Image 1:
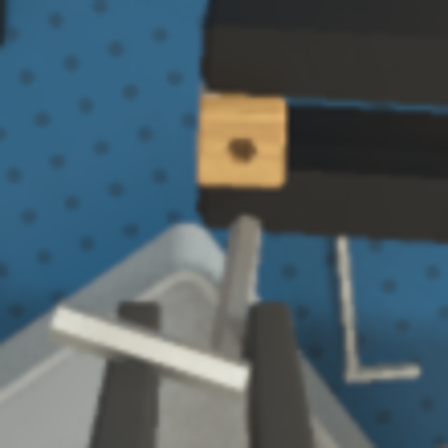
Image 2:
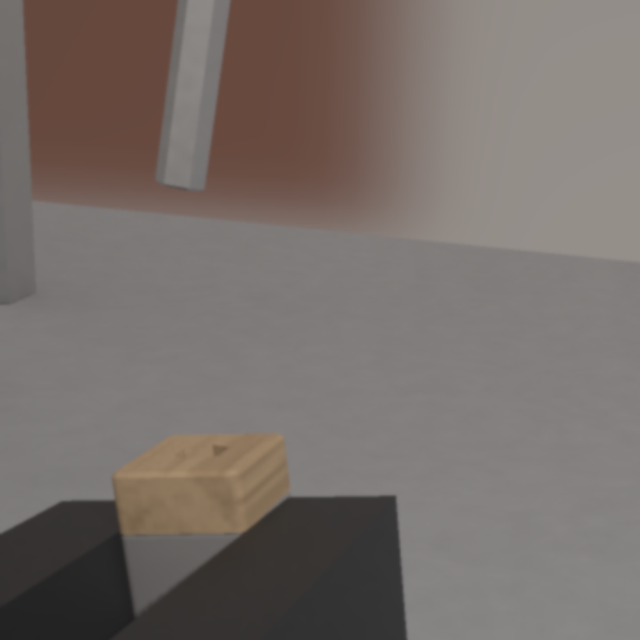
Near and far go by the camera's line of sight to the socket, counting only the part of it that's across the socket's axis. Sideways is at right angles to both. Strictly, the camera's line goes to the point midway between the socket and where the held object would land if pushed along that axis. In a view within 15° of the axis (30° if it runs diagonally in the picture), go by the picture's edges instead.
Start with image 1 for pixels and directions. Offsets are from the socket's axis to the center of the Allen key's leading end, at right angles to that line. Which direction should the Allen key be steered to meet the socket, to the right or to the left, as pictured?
It should be steered to the left.

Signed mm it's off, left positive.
-0.6 mm

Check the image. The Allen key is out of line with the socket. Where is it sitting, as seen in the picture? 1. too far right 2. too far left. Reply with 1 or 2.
1

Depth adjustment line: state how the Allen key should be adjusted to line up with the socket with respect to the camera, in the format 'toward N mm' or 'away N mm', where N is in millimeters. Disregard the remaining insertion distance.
away 1.6 mm

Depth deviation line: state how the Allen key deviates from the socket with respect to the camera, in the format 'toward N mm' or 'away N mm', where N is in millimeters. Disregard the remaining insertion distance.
toward 1.6 mm

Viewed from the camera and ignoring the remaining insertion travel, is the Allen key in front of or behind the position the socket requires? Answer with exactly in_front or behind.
in_front

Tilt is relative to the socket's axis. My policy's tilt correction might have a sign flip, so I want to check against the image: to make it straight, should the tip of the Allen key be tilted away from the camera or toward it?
The tip should be tilted toward the camera.

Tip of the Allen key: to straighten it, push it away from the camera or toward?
Toward

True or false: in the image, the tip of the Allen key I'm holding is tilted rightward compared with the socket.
True

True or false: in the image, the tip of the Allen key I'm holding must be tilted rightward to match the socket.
False

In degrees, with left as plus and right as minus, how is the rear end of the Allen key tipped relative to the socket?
+3°

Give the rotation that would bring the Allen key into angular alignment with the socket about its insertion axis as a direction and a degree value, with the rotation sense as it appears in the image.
anticlockwise 15 deg
